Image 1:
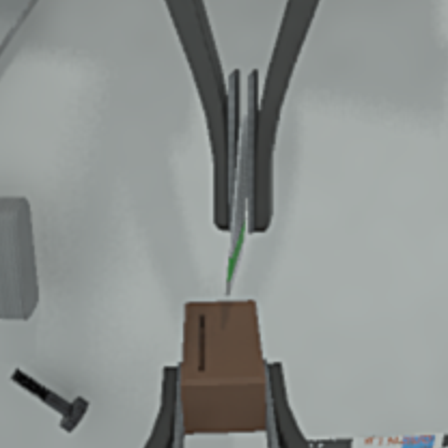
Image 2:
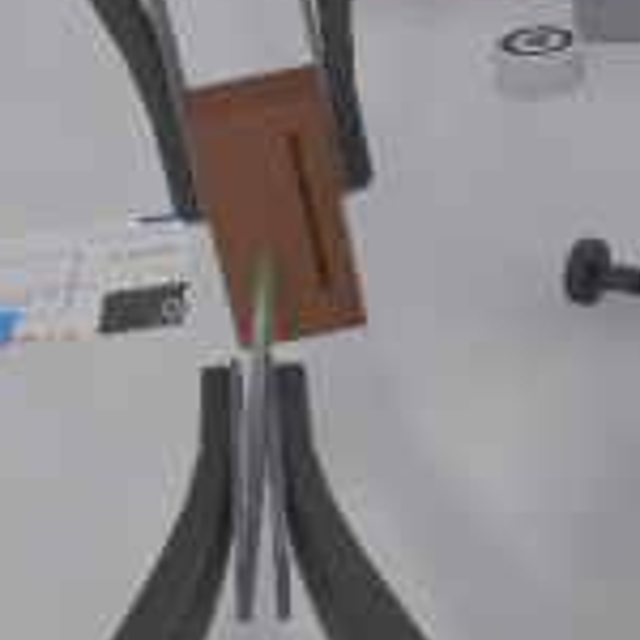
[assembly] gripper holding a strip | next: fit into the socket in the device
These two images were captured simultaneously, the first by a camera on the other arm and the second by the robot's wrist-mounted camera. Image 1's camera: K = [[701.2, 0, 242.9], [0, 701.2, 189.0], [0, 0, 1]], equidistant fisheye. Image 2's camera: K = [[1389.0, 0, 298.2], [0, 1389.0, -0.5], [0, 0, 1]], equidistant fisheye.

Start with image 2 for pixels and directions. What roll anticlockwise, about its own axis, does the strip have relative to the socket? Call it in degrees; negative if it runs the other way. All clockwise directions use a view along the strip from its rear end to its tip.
-10
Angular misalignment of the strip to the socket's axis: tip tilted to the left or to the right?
Right
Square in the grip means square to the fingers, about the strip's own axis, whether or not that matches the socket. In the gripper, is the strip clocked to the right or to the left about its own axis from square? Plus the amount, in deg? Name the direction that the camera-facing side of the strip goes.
0 degrees
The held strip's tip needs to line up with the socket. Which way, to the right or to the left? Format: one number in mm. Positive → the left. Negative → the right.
-7.7
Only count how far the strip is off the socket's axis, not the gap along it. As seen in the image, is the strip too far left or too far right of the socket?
Too far left
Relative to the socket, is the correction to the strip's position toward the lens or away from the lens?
Toward the lens
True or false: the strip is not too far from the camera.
False
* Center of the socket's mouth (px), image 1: (201, 341)
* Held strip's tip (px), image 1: (234, 272)
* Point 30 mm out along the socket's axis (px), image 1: (196, 230)
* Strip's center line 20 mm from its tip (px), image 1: (241, 198)
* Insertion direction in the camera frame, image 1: [0.02, 0.93, 0.36]
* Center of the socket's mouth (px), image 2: (310, 214)
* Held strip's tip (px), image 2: (267, 331)
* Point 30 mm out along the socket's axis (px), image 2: (325, 316)
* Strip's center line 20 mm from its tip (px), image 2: (259, 414)
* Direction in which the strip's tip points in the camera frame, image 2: [0.04, -0.31, 0.95]
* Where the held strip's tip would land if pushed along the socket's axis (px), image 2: (264, 285)
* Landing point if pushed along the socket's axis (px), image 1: (235, 319)
